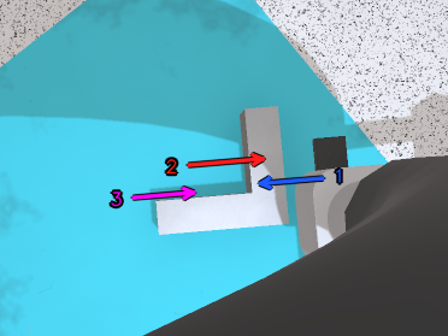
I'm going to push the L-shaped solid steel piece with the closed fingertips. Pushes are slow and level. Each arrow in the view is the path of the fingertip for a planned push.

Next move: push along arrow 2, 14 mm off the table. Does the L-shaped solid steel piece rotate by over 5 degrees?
Yes
